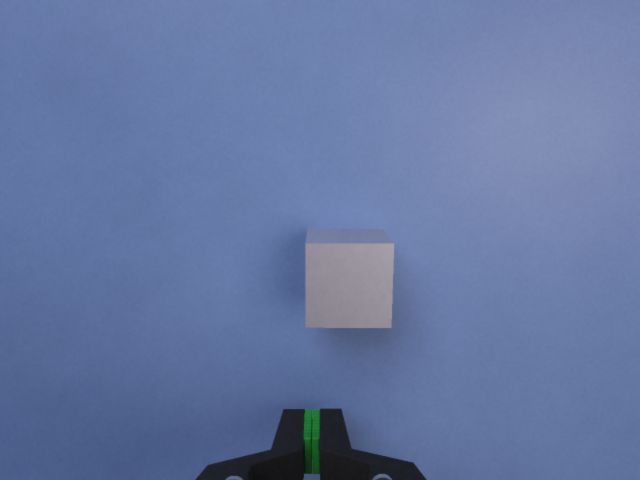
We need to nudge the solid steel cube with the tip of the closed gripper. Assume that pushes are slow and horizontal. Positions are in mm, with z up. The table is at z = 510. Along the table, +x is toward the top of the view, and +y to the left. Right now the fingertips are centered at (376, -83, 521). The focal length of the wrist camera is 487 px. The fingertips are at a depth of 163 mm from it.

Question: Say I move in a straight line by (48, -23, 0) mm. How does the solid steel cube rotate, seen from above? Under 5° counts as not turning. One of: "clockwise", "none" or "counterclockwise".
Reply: counterclockwise

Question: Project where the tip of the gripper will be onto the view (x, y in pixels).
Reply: (386, 287)

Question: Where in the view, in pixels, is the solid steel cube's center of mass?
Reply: (346, 275)

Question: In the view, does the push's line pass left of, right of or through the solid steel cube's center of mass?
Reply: Right of it
